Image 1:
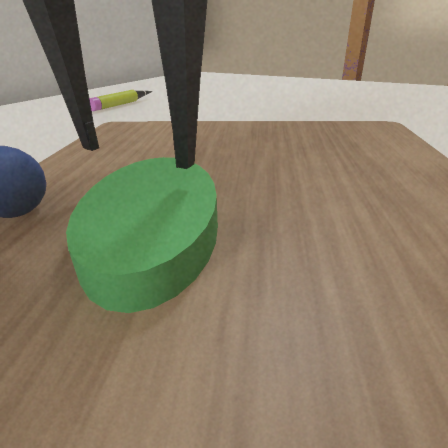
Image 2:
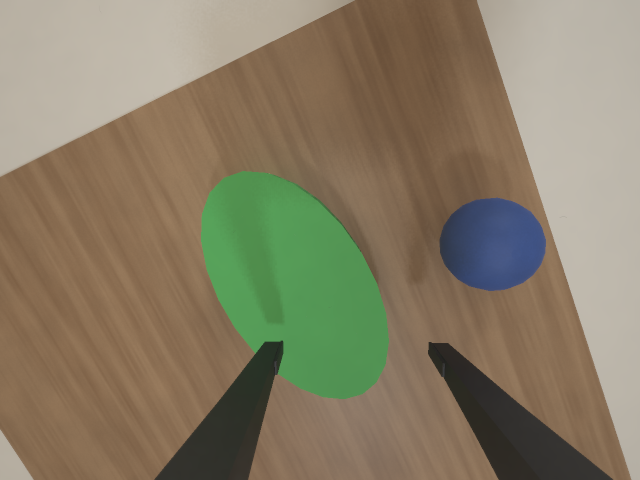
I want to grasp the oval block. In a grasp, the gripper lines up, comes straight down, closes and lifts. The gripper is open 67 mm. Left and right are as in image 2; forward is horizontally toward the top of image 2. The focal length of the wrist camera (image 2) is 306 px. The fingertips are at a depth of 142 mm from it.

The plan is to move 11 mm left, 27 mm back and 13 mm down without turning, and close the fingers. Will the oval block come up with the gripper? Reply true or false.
false
